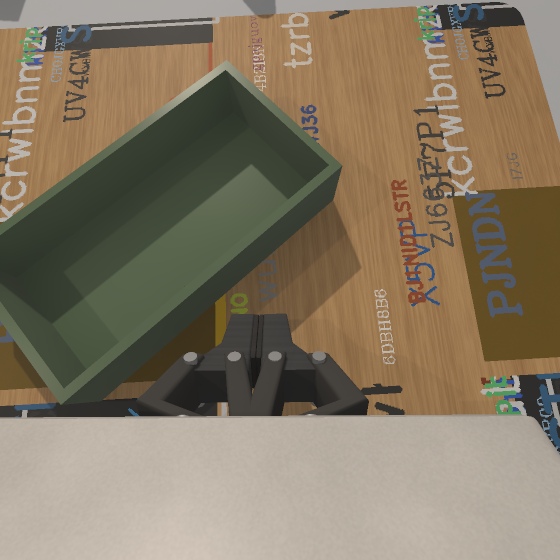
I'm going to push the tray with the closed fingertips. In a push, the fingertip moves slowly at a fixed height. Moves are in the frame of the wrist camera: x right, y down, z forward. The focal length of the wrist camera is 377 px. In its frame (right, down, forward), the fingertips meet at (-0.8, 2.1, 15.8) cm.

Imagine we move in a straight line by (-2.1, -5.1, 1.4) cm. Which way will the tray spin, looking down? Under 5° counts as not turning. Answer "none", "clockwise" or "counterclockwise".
counterclockwise

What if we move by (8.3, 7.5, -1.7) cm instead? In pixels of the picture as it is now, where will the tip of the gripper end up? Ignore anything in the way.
(478, 536)

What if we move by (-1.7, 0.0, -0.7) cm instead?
(215, 331)

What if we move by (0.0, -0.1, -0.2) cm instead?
(259, 326)

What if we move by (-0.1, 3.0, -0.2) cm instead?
(257, 403)
